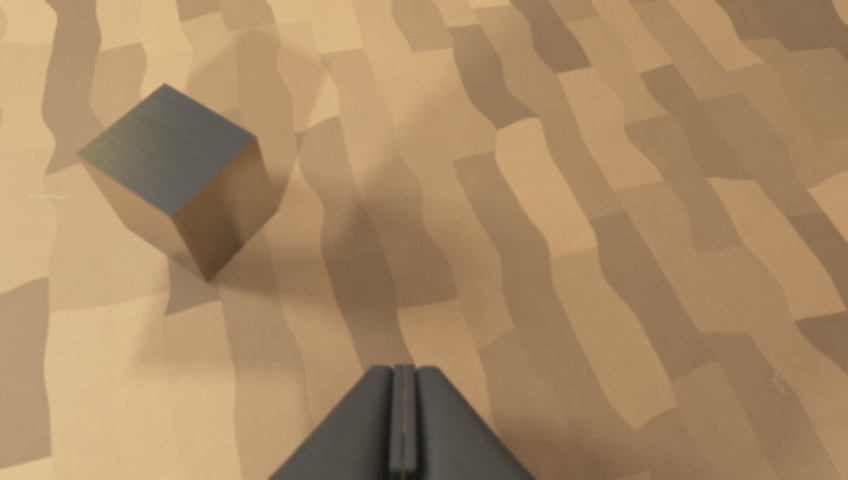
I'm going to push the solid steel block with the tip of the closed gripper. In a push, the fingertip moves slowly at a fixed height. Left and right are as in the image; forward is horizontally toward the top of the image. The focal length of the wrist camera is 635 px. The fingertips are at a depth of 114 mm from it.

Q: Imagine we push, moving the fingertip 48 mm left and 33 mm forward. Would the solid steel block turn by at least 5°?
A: Yes.

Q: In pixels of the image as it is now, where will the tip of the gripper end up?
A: [174, 236]
